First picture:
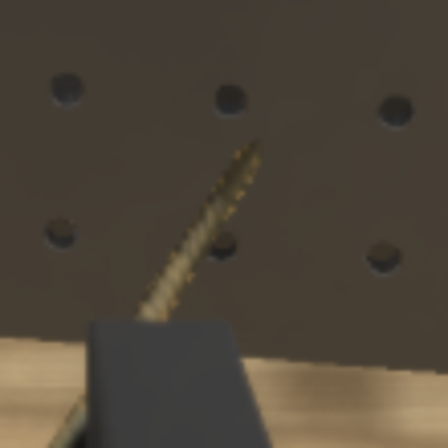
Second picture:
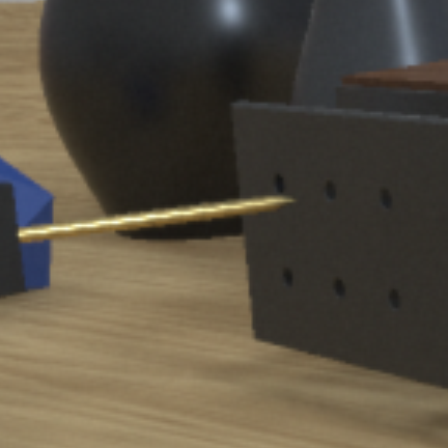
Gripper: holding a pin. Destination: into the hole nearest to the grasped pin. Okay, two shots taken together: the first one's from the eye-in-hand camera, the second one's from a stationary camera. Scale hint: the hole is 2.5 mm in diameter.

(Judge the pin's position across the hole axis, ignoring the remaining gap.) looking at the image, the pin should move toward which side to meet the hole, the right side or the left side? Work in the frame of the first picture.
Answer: the left side
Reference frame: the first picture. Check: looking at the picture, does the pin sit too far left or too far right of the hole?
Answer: Too far right
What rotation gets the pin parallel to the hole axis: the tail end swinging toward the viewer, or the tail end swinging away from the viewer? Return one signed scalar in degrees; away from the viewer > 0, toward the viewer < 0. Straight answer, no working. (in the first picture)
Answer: 2
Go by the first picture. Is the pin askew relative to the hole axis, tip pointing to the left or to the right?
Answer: Right
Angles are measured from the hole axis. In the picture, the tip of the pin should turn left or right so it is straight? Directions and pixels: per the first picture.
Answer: left
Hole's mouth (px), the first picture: (230, 101)
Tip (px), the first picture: (259, 140)
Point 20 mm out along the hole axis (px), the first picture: (237, 235)
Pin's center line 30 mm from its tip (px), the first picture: (126, 353)
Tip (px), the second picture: (296, 199)
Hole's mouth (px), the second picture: (329, 190)
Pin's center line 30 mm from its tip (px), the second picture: (55, 230)
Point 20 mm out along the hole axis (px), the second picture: (190, 216)
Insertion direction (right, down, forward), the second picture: [0.84, -0.15, 0.52]
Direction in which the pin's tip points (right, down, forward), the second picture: [0.96, -0.12, 0.25]
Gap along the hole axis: 6 mm
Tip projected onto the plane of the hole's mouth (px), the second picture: (338, 192)
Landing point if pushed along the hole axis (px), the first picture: (256, 103)
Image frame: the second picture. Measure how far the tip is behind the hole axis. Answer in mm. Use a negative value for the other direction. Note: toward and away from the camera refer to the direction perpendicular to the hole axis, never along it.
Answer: -2
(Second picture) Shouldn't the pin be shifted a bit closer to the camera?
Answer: No
